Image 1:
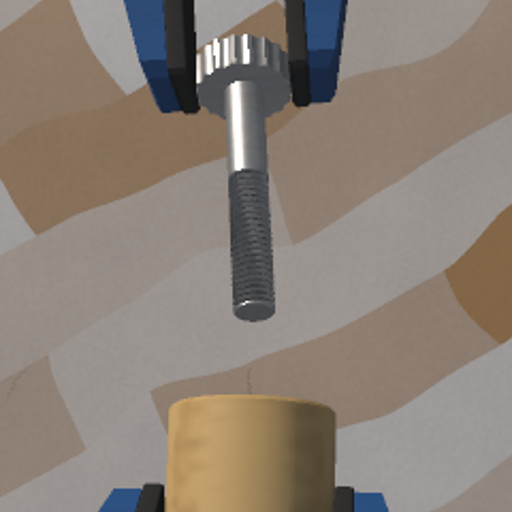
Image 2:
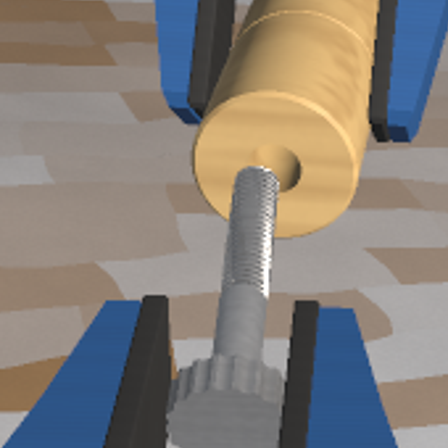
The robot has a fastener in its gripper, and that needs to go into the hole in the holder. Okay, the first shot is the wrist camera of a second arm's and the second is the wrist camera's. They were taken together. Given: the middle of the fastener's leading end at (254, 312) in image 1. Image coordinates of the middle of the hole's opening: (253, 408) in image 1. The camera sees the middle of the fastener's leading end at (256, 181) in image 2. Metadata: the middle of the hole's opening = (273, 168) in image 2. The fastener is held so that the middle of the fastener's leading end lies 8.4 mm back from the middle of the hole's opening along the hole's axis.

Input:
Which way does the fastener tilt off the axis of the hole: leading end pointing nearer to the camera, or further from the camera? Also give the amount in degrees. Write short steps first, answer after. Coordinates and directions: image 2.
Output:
Leading end at (256, 181)
20 mm back along its center line: (237, 354)
If it were straight, that would be at (213, 310)
The difference has a component of 38.4 px further from the camera
At about 10.41 px/mm, that's 38.4 / 10.41 = 3.7 mm
Its rear end leans asin(3.7 / 20) = 11° that way, so its leading end points nearer to the camera
Answer: 11° nearer
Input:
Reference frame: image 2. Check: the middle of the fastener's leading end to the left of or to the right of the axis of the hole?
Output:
left
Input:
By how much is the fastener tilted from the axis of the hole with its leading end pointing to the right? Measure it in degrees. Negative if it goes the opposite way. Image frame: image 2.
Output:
-8
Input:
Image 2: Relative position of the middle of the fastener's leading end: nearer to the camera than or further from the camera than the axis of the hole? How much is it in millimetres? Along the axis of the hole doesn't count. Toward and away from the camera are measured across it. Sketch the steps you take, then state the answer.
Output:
Image 2: leading end at (256, 181), hole at (273, 168)
Image 1: leading end at (254, 312), hole at (253, 408)
Let g be the gap along the axis, d the offset away from image 2's camera, and s the offset to the right in image 2
s ≈ -1.1 mm
In image 2 it looks 1.5 mm out along the axis: 0.51 g + 0.86 d + 0.01 s = 1.5
In image 1 it looks 8.8 mm out along the axis: 0.99 g - 0.16 d - 0.06 s = 8.8
Solving: g = 8.3 mm, d = -3.2 mm
Answer: 3.2 mm nearer
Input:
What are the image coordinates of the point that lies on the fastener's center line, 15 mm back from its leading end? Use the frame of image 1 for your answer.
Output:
(248, 173)
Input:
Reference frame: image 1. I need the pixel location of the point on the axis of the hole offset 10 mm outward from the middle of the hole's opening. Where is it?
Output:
(256, 305)
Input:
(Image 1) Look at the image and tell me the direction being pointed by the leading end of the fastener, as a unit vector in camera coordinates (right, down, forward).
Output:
[0.07, 0.93, -0.35]
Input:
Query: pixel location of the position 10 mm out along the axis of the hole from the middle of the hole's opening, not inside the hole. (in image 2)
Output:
(255, 224)
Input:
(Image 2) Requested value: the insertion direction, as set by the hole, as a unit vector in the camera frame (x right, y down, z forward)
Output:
[0.10, -0.51, 0.85]
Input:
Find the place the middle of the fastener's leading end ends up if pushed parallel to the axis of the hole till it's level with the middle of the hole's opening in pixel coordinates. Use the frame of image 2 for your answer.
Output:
(272, 135)
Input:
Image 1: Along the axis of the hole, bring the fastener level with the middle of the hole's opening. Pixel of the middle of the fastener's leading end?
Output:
(251, 402)
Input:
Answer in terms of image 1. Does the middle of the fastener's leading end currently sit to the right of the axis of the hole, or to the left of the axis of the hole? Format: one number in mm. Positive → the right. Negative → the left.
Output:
-0.1
